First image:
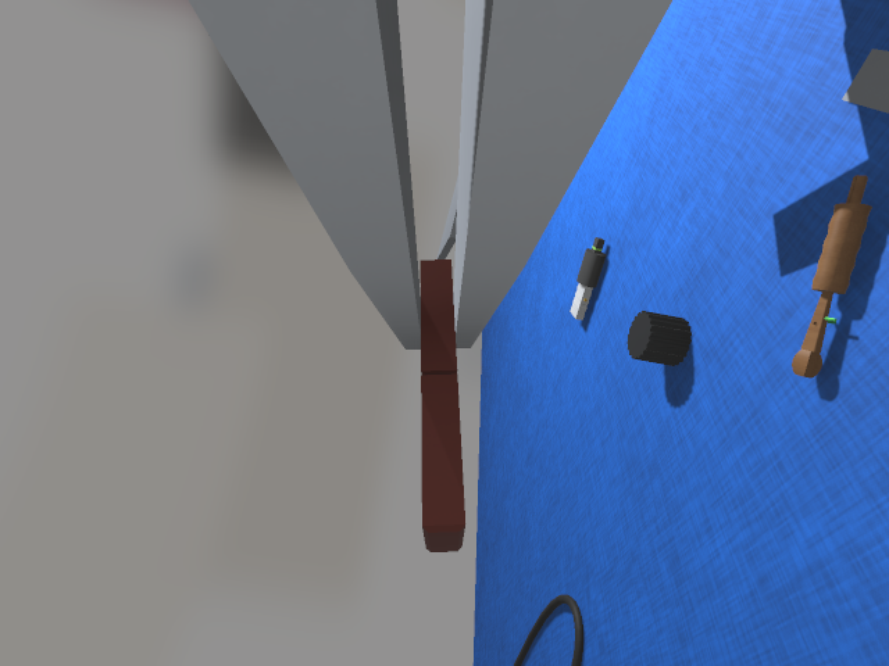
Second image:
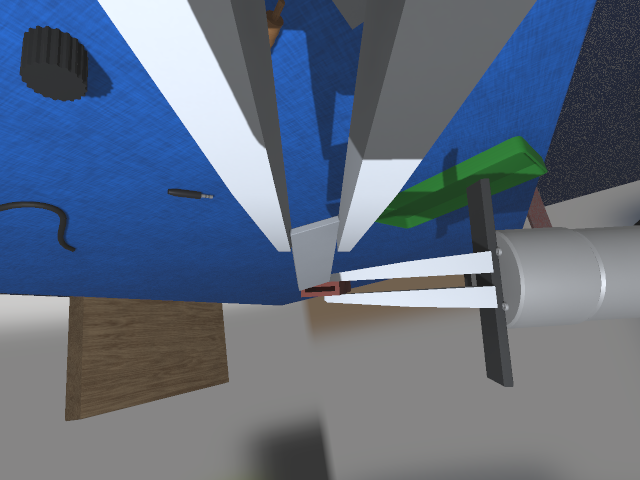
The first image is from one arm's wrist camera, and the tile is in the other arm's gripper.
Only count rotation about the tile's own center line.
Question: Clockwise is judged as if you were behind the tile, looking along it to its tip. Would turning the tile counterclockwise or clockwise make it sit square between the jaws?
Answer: Clockwise
